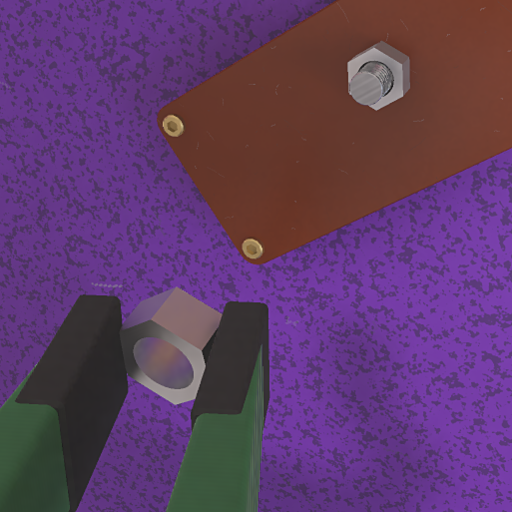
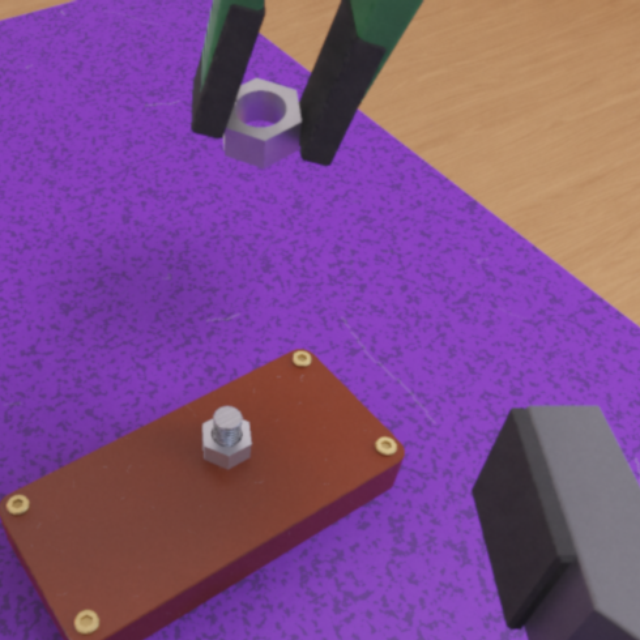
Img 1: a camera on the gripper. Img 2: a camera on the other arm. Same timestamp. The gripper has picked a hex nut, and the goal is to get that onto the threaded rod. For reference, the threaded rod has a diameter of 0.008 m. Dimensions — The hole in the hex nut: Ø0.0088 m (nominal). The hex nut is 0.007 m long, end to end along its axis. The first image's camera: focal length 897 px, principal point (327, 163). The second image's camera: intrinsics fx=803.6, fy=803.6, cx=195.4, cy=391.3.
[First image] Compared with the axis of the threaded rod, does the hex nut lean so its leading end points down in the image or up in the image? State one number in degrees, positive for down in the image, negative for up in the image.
-11

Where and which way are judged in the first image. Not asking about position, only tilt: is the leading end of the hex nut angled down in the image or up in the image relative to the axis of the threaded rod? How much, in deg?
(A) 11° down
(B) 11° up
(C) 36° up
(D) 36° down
B

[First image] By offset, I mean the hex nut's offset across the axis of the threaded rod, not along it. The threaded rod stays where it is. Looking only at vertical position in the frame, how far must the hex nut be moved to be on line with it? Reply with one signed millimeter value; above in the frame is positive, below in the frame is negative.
+6.3 mm

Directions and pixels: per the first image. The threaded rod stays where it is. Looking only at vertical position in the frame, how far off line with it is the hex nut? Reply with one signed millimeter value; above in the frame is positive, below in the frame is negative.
-6.3 mm
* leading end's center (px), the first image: (189, 328)
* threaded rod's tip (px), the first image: (365, 89)
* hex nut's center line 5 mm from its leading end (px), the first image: (170, 354)
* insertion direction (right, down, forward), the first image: [0.32, -0.36, 0.88]
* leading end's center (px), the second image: (259, 138)
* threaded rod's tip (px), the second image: (227, 417)
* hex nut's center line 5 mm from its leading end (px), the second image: (260, 116)
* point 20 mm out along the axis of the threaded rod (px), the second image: (230, 368)
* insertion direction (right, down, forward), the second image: [-0.01, 0.63, 0.78]
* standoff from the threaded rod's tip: 89.8 mm
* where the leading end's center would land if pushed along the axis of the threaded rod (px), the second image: (236, 436)
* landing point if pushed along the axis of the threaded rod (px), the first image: (374, 117)
